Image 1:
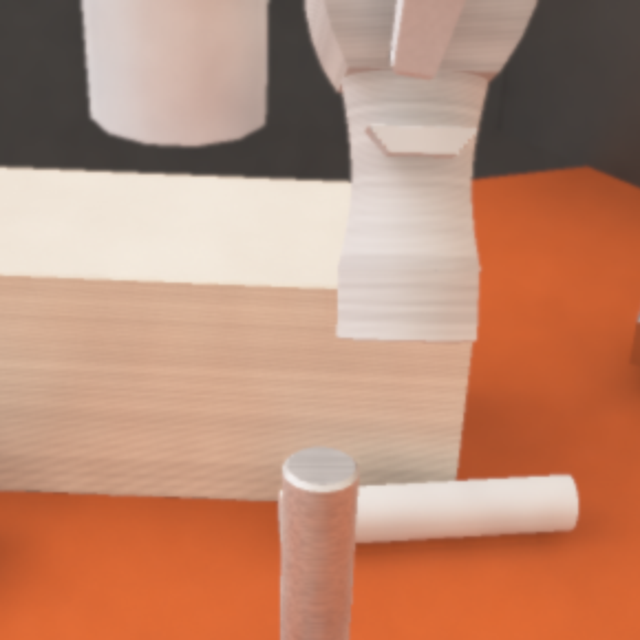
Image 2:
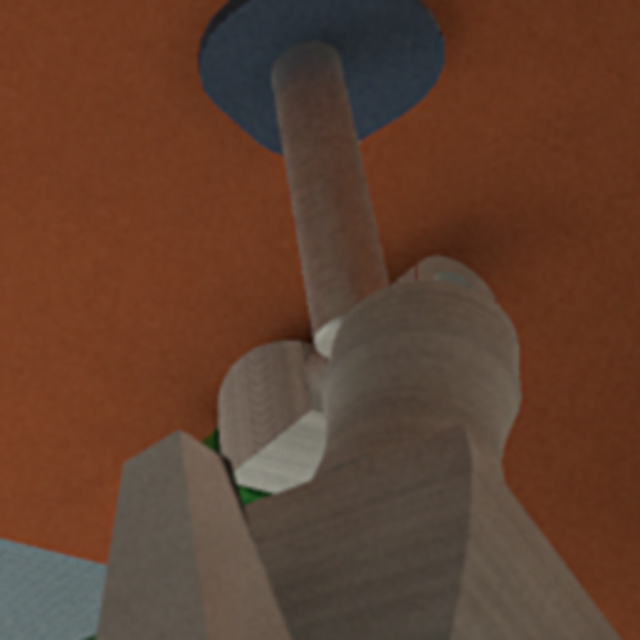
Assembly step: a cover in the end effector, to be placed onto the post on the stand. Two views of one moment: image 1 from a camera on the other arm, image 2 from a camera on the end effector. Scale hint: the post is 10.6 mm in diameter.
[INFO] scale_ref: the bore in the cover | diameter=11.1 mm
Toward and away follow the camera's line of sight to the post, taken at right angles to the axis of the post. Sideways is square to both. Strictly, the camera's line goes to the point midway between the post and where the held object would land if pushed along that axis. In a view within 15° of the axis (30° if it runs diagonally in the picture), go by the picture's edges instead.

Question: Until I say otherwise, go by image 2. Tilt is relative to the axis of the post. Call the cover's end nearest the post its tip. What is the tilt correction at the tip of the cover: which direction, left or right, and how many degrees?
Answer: Left, 9°
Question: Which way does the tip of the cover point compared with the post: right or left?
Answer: Right
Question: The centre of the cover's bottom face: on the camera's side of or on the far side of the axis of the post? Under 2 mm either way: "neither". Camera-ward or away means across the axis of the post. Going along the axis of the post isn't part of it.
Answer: Camera's side
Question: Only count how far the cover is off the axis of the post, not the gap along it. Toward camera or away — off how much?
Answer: 13.9 mm toward the camera.
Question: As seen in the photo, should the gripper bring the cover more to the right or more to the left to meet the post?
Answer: It should bring it more to the left.
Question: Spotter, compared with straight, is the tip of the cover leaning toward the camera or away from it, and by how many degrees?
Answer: Away from the camera, 25°
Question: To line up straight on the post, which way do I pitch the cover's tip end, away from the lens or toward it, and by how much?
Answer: Toward the lens, 25°
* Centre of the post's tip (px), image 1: (321, 465)
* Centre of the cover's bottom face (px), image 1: (406, 340)
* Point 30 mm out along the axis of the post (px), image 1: (329, 262)
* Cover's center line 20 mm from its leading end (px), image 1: (410, 189)
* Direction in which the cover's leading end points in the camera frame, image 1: [-0.02, 0.98, 0.19]
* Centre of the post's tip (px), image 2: (356, 340)
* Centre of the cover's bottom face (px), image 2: (421, 352)
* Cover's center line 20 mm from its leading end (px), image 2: (410, 453)
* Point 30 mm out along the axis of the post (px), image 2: (393, 535)
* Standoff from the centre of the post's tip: 0.0140 m
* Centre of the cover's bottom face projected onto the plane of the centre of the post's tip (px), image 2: (400, 262)
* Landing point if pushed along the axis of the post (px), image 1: (399, 426)
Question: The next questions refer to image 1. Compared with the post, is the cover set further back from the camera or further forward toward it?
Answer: Further back
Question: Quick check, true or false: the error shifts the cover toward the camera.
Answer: False
